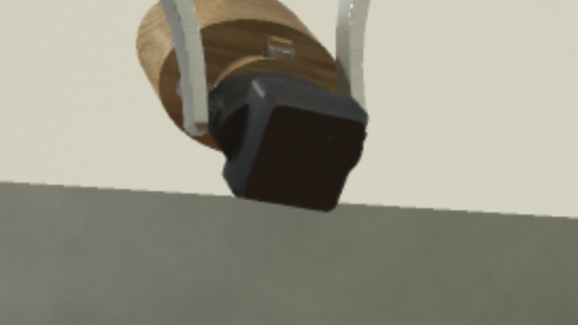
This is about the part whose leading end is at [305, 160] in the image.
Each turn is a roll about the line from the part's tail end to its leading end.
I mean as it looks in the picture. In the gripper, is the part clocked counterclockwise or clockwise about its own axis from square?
clockwise

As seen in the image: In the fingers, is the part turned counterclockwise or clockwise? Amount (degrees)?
12 degrees clockwise

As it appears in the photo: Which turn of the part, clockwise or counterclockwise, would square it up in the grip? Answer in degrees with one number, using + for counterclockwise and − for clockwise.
12
